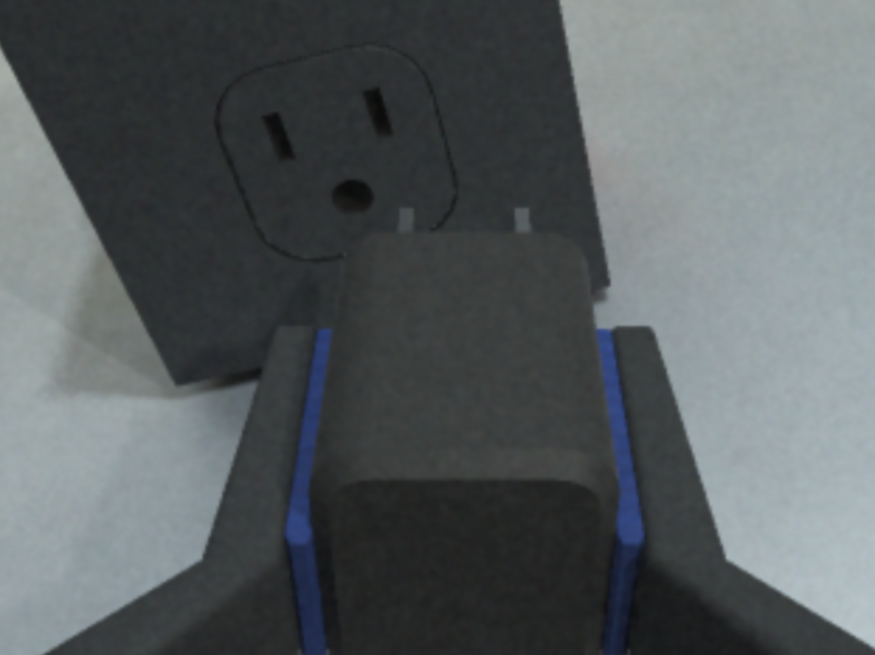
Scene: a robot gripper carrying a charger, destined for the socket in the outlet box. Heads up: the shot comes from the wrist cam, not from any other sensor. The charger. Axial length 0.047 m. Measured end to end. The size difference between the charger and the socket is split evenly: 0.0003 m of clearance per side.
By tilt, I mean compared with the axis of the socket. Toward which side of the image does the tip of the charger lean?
Right
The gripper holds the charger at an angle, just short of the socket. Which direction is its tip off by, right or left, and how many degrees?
Right, 5 degrees
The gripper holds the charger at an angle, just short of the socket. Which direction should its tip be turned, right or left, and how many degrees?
Left, 5 degrees
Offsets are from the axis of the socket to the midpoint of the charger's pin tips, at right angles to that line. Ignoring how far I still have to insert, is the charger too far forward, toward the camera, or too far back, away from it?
It's too far back.
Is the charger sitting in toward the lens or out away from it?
out
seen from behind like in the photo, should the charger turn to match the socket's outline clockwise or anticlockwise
anticlockwise
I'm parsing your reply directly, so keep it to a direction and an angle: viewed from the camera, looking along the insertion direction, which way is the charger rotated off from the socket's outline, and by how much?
clockwise 12°
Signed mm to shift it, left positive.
14 mm
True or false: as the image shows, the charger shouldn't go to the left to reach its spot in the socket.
False
